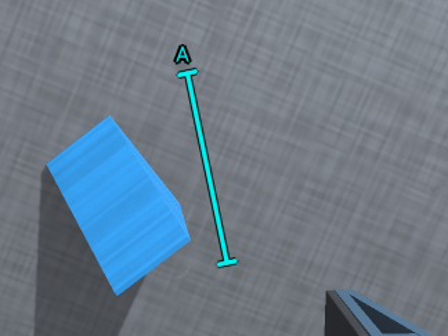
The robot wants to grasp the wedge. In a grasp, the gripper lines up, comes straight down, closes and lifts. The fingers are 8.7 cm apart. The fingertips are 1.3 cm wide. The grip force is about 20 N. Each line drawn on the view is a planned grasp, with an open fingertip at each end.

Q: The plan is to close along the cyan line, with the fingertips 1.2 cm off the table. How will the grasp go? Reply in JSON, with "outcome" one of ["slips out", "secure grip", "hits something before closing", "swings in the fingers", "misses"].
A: {"outcome": "misses"}
